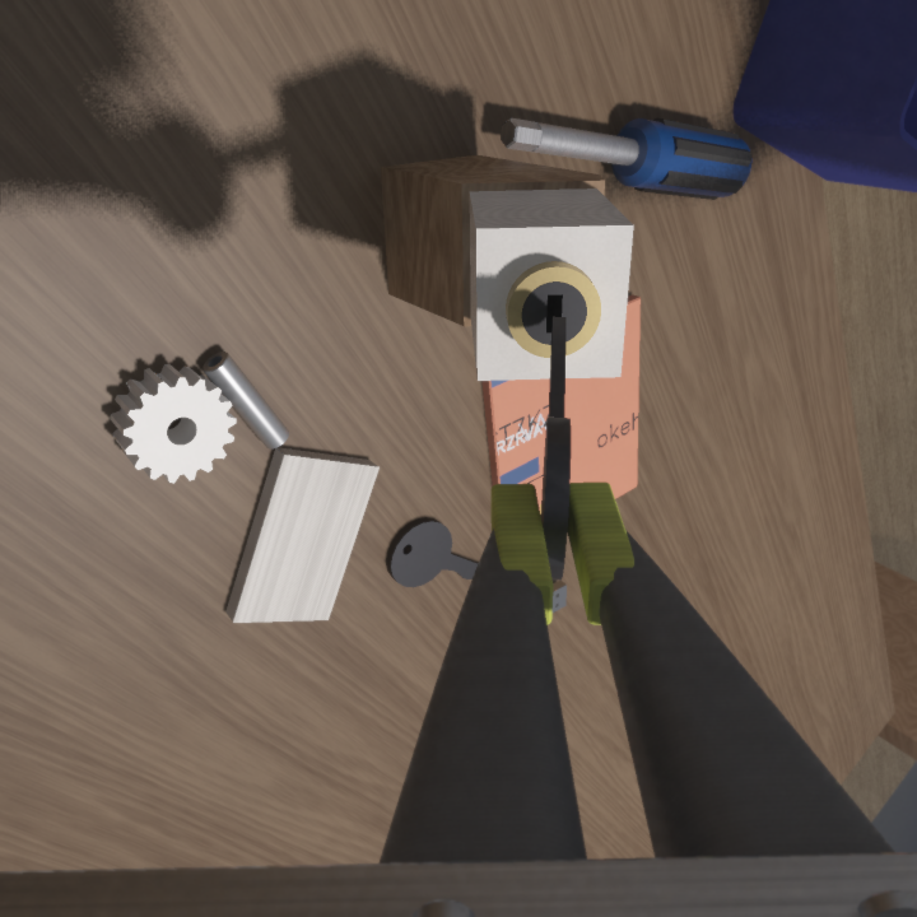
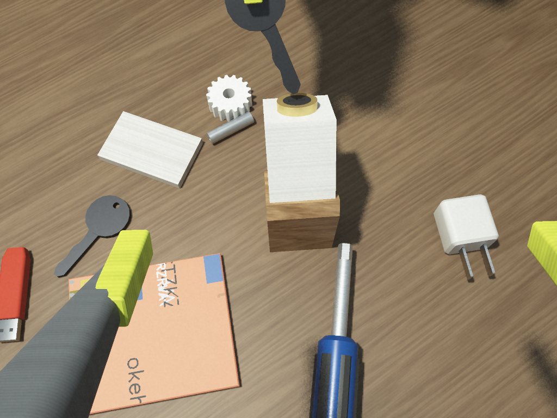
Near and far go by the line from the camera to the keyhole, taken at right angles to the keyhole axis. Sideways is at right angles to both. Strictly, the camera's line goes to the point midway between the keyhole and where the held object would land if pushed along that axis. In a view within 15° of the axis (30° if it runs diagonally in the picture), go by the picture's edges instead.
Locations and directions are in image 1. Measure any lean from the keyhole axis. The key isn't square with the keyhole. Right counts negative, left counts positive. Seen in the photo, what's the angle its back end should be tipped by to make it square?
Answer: -15°

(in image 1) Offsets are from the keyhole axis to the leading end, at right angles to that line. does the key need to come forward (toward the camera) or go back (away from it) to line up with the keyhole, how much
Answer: forward, 1 mm

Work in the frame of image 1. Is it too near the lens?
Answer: No

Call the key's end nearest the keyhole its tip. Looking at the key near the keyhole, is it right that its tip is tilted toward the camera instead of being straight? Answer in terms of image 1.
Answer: Yes

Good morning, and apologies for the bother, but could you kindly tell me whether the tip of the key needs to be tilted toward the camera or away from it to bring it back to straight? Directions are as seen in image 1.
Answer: Away
